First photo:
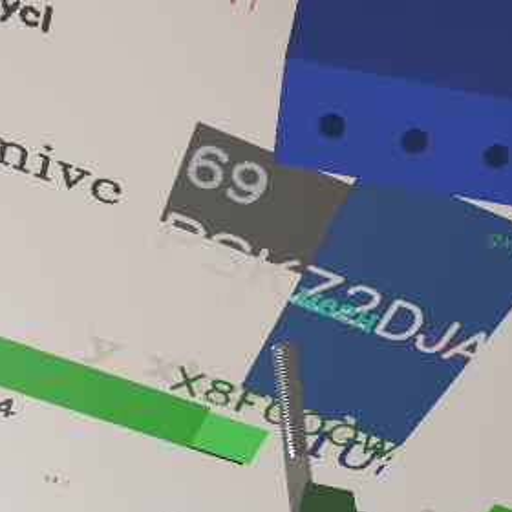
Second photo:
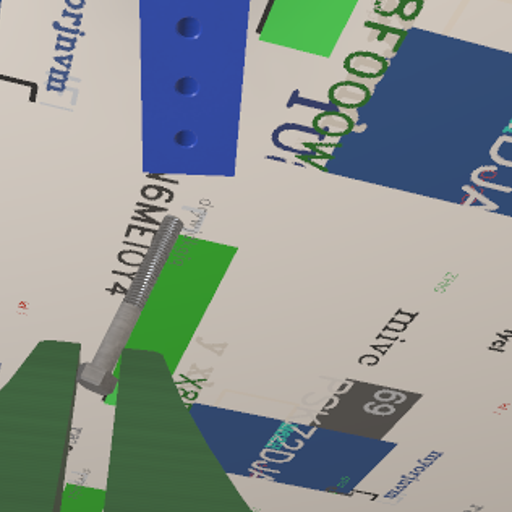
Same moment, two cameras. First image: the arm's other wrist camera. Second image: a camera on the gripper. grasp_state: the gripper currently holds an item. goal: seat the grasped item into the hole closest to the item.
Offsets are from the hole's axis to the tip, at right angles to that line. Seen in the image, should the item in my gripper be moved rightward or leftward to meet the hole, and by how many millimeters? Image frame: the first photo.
Rightward, 1.4 mm
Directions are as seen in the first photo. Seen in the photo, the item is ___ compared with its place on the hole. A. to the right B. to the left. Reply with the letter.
B
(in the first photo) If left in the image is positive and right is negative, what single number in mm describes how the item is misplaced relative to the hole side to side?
+1.4 mm
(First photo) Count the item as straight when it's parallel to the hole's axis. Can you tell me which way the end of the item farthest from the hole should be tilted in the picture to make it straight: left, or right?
Left
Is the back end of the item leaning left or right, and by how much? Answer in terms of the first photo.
Right, 15°
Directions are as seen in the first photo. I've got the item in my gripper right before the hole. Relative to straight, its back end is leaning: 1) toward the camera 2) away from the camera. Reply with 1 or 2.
2
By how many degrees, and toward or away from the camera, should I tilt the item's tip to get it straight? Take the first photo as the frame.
21 degrees, away from the camera.
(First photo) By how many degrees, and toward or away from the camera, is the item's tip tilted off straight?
21 degrees, toward the camera.
